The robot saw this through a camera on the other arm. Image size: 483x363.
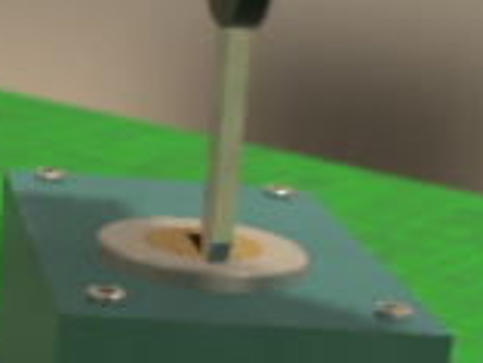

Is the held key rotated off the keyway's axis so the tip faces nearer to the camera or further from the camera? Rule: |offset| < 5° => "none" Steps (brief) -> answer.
If it were straight, the held key would be seen about 76° from end-on
It's seen about 75° from end-on
Its top leans 76 - 75 = 1° nearer to the camera, so its tip points further from the camera
Answer: none
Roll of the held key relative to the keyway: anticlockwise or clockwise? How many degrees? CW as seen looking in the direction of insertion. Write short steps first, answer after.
Across its tip, its midline runs from (204, 259) to (224, 260)
Matched to the keyway, that would run from (204, 259) to (224, 259)
So it's rolled about 1° clockwise
Answer: Clockwise, 1°
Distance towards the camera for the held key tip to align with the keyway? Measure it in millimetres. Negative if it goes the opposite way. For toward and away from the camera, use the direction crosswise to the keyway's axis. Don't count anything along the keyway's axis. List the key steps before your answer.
Tip at (214, 259), keyway at (203, 243)
Gap along the axis ≈ 1.5 mm
Pushed straight in, it lands at (212, 272)
Its miss has a component of 28.4 px nearer to the camera
Scale that way ≈ 2.13 px/mm
Offset = 28.4 / 2.13 = 13.3 mm
Answer: -13.3
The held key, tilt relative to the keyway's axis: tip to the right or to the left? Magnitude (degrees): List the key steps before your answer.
Tip at (214, 259)
20 mm back along its center line: (228, 82)
If it were straight, that would be at (234, 82)
The difference has a component of 6.5 px to the left
At about 9.21 px/mm, that's 6.5 / 9.21 = 0.7 mm
Its top leans asin(0.7 / 20) = 2° that way, so its tip points to the right
Answer: Right, 2°
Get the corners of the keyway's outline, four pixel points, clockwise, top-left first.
(185, 233), (207, 234), (221, 253), (198, 252)
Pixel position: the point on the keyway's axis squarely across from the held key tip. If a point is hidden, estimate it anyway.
(204, 230)
